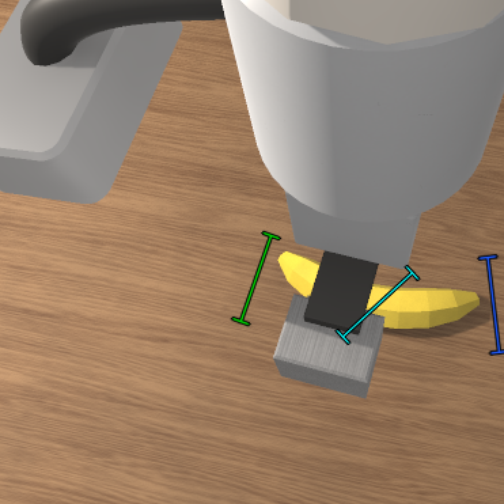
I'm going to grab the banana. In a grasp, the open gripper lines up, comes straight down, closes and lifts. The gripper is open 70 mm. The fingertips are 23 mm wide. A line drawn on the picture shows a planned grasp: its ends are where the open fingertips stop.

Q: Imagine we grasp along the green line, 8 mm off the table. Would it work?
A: No.
